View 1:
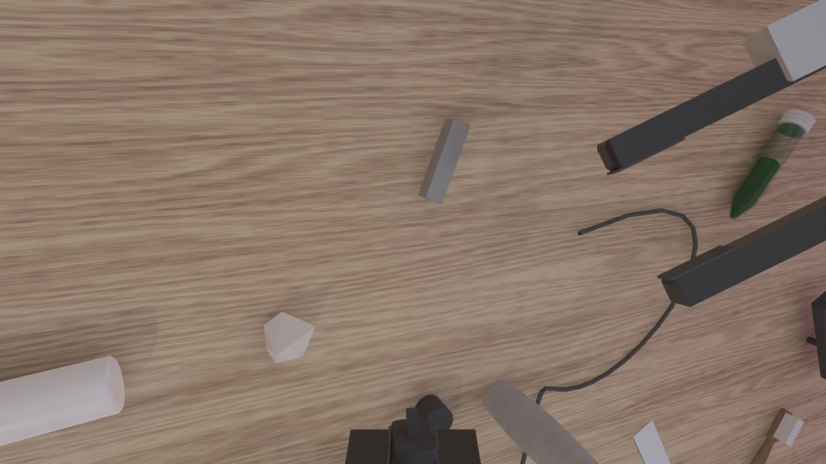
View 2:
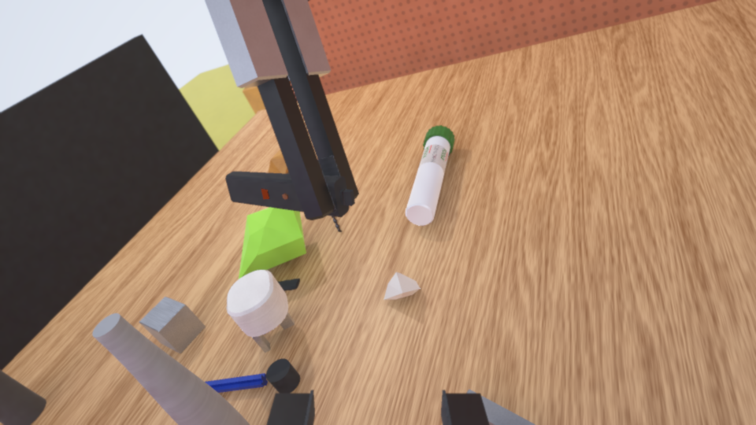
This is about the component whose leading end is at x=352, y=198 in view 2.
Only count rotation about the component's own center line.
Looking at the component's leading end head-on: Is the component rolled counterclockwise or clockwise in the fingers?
counterclockwise
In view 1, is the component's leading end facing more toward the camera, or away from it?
toward
